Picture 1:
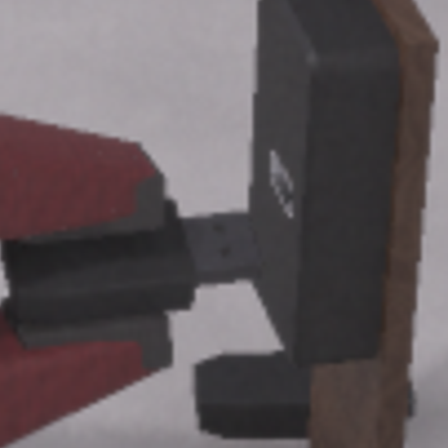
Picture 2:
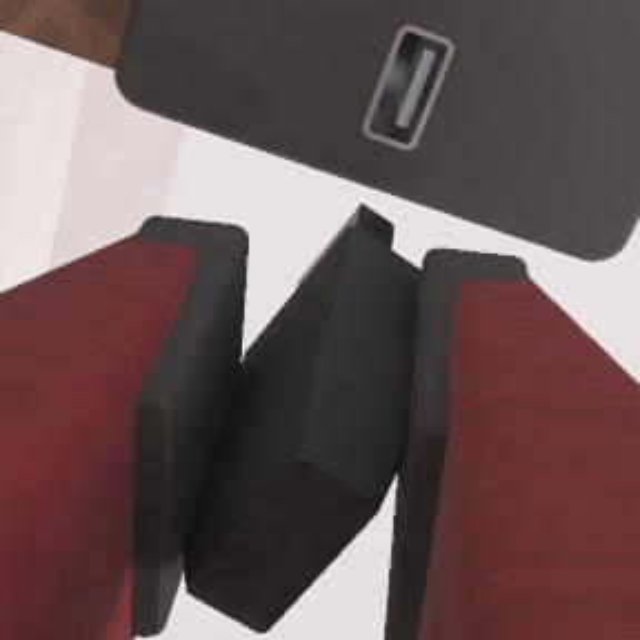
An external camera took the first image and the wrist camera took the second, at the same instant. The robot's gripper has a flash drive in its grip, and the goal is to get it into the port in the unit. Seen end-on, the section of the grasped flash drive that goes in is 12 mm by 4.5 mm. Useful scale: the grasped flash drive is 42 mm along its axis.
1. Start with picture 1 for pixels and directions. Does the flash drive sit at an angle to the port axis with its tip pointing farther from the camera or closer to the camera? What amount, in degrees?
Closer, 0.7 degrees
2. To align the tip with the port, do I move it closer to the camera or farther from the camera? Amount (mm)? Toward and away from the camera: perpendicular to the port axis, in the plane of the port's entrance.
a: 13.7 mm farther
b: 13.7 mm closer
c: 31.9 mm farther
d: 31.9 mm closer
a
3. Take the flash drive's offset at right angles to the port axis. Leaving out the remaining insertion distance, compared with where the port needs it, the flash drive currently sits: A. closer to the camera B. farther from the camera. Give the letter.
A
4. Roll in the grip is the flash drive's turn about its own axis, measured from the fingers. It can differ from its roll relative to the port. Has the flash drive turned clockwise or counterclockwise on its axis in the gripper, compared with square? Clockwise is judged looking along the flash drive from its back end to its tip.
Clockwise
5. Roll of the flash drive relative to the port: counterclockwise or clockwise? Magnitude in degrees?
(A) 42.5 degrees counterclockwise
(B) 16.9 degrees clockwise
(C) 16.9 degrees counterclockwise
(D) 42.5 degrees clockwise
B
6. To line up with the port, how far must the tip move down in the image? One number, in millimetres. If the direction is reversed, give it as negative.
-9.6
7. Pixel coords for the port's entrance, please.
(281, 183)
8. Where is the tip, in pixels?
(253, 244)
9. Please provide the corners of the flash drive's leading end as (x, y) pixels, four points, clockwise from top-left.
(247, 208), (263, 262), (260, 280), (244, 226)
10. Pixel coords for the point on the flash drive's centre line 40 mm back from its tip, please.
(20, 273)
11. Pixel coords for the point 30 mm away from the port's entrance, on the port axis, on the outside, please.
(111, 203)
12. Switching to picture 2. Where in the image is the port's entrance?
(407, 88)
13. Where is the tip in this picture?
(346, 253)
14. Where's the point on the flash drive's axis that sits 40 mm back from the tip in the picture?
(285, 527)
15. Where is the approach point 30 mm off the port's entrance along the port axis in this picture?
(392, 208)
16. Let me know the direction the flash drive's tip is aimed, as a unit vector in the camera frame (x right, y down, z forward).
[-0.01, -0.33, 0.95]
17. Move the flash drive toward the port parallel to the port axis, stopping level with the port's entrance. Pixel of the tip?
(354, 213)
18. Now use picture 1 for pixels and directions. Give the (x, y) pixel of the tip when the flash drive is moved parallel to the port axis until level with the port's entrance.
(308, 237)
